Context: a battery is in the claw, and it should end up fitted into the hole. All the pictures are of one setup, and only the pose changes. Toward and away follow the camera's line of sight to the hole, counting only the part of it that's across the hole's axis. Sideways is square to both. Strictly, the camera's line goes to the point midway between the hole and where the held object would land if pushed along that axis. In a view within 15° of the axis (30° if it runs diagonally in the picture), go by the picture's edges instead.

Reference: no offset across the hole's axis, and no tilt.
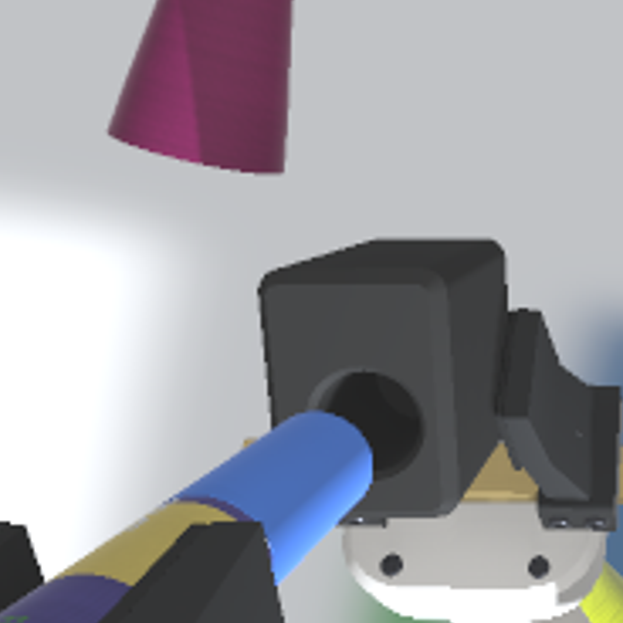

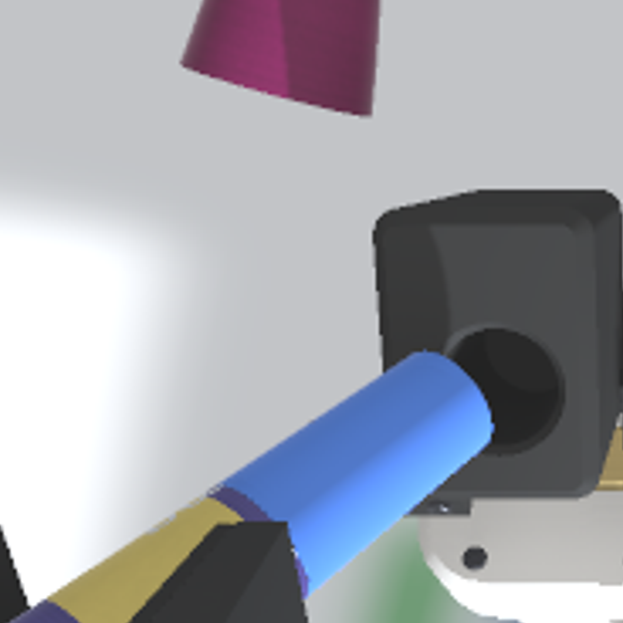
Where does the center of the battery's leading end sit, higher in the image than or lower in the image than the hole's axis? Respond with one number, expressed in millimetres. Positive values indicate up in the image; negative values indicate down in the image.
0
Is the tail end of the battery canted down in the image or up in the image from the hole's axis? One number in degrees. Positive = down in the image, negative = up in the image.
17.4
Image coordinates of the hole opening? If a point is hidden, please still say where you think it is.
(496, 390)
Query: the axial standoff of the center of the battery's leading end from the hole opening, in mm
6 mm

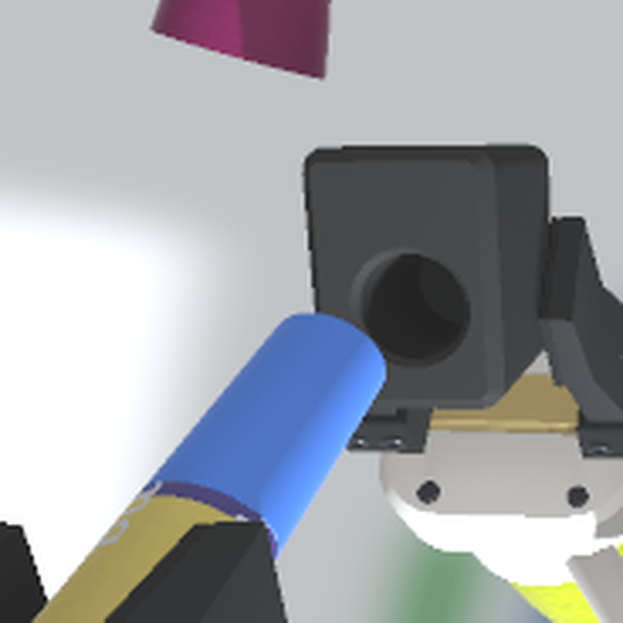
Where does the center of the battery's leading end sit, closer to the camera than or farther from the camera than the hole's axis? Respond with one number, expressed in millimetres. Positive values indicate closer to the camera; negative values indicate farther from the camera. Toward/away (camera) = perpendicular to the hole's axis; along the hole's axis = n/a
-4
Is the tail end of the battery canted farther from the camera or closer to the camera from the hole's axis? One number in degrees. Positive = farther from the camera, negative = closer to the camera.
17.2
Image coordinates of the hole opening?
(410, 308)
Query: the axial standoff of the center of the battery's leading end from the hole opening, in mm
19 mm

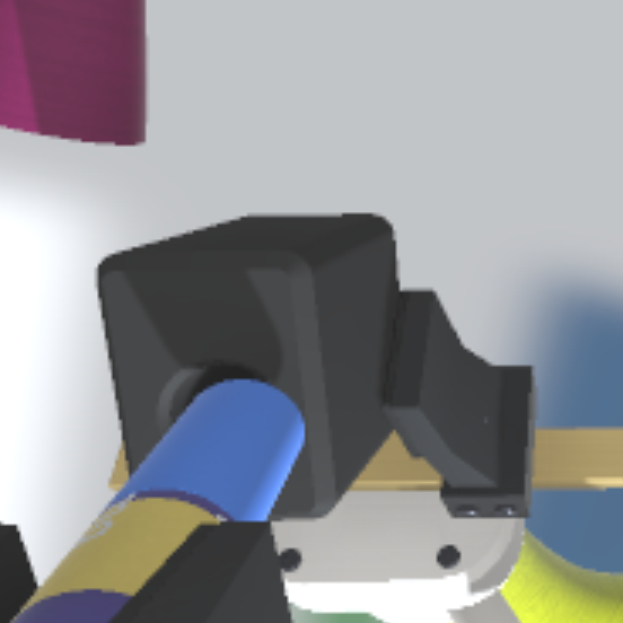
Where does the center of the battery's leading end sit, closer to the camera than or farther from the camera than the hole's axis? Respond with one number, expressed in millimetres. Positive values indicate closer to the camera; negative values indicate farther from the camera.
5
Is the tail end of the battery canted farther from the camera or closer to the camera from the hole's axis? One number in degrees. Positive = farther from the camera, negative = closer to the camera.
-3.3
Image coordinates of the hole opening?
(225, 422)
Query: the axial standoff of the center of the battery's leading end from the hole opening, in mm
6 mm

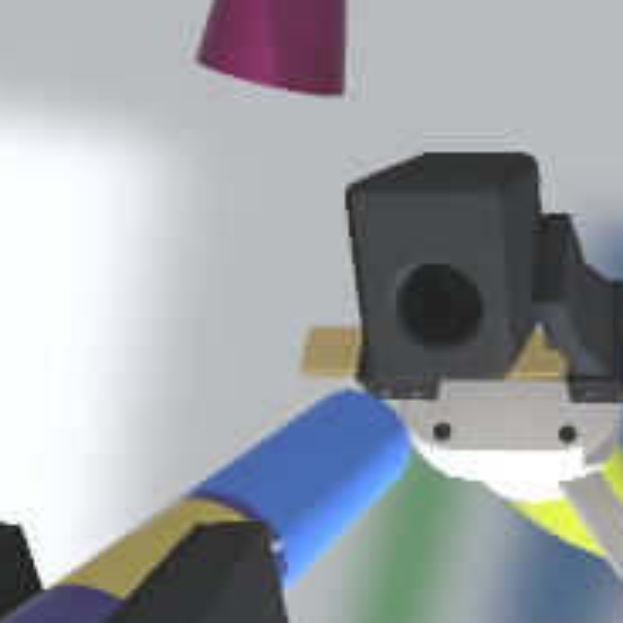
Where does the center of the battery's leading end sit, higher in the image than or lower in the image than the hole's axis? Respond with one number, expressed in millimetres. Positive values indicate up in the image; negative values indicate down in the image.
-3
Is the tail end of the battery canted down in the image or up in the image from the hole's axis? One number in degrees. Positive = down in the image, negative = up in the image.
-0.9
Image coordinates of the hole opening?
(436, 306)
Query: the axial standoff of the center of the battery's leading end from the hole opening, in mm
48 mm

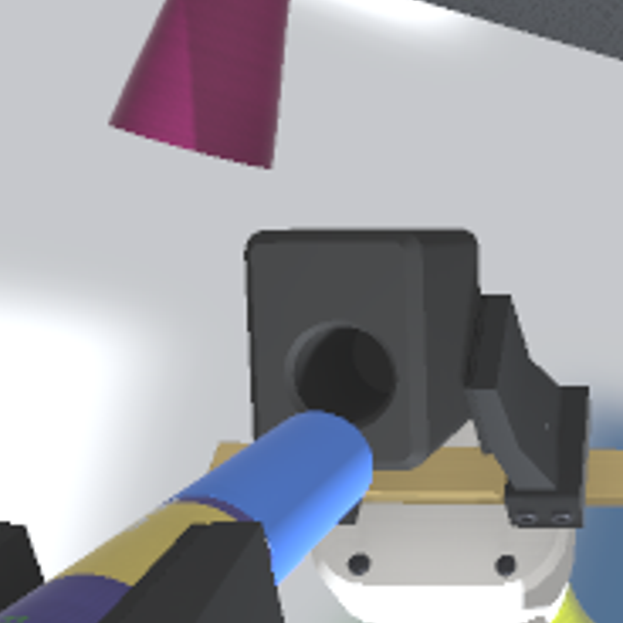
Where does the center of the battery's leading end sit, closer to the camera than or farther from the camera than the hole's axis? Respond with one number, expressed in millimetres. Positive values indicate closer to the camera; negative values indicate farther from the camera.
2
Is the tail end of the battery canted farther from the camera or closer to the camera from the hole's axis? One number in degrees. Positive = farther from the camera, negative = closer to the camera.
4.0
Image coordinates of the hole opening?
(340, 376)
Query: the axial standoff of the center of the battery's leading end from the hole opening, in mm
23 mm

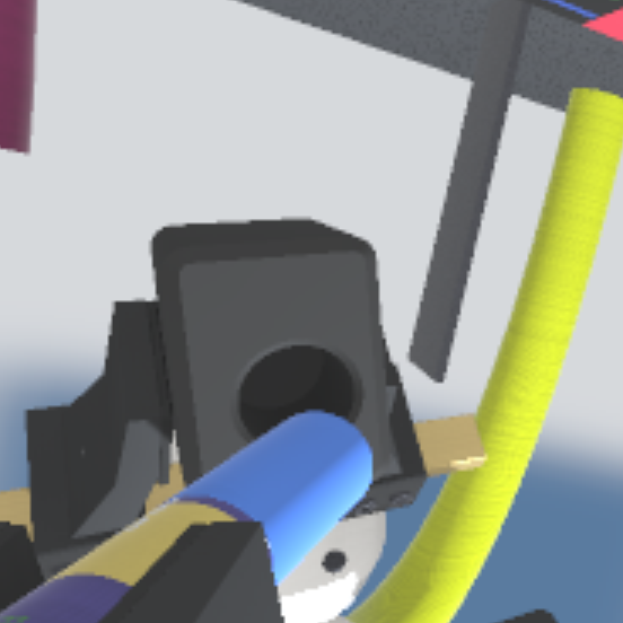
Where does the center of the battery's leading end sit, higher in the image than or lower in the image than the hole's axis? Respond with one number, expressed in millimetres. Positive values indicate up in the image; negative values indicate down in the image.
-5
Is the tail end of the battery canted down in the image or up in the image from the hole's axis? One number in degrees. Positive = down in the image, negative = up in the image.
0.3
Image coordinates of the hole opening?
(299, 399)
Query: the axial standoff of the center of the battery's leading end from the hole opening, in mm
16 mm

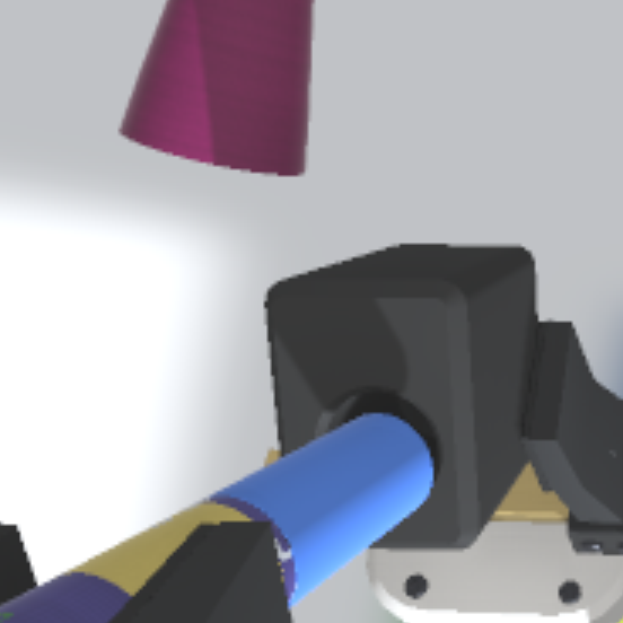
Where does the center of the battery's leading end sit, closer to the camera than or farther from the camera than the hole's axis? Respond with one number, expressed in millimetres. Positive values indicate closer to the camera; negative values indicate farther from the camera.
2
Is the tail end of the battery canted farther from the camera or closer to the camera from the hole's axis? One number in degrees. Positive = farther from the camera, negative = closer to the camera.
7.2
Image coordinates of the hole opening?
(378, 449)
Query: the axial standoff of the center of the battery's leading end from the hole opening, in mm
5 mm
